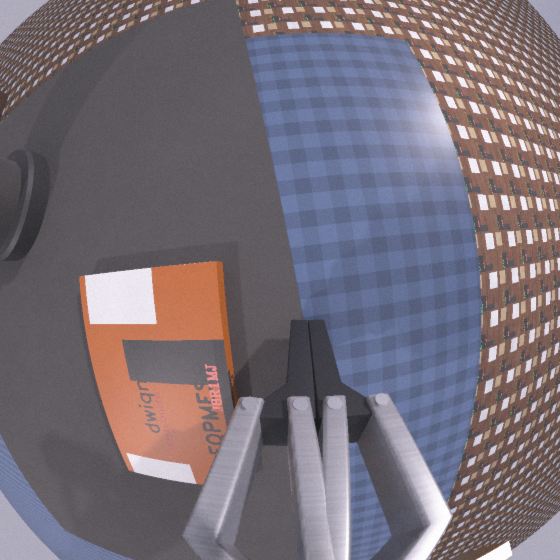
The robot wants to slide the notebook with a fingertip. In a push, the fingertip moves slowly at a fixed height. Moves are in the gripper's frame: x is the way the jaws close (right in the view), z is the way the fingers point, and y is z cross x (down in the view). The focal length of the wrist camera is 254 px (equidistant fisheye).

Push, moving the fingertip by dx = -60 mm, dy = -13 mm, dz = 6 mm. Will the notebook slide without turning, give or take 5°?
No.
